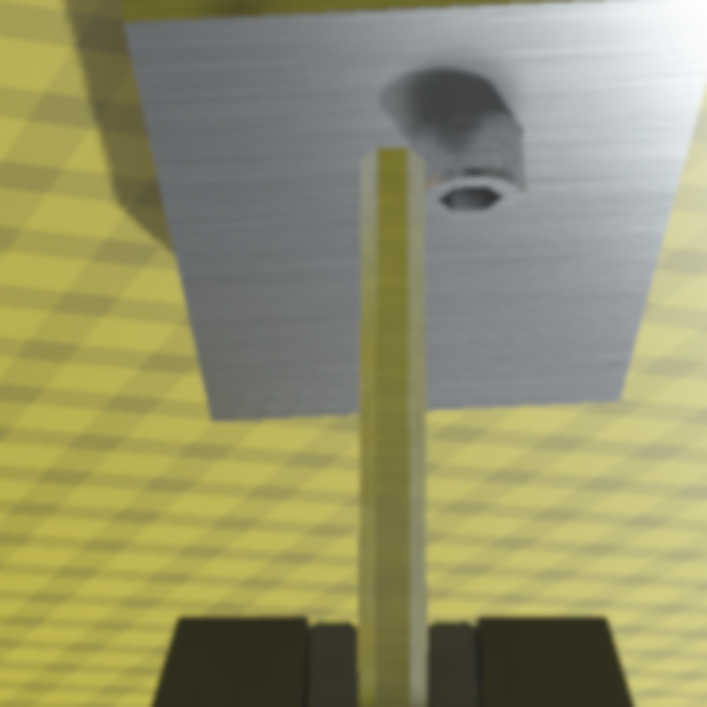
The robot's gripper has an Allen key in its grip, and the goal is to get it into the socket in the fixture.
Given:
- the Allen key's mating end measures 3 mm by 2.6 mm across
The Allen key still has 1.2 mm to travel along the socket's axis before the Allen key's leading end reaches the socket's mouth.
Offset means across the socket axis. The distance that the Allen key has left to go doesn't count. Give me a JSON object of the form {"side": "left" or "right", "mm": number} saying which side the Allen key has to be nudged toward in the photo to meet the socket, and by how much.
{"side": "right", "mm": 4}

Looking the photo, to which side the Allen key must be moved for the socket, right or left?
Right

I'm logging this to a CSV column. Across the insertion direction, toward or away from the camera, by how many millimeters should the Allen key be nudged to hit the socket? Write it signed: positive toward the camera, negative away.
-8

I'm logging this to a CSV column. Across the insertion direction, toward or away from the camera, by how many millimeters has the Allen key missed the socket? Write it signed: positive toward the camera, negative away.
8

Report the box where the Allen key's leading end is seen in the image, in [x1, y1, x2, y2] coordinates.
[363, 143, 422, 167]

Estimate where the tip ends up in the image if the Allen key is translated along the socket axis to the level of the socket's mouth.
(391, 132)

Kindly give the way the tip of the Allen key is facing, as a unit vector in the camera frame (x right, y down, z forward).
[0.00, -0.90, 0.44]

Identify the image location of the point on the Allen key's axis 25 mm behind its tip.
(392, 676)

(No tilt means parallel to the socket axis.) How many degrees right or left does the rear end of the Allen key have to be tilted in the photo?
3.1° right.

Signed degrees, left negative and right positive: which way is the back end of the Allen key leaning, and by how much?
-3.1°

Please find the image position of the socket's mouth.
(470, 198)

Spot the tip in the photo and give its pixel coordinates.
(392, 155)

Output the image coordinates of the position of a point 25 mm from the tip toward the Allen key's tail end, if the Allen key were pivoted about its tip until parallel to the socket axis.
(423, 675)
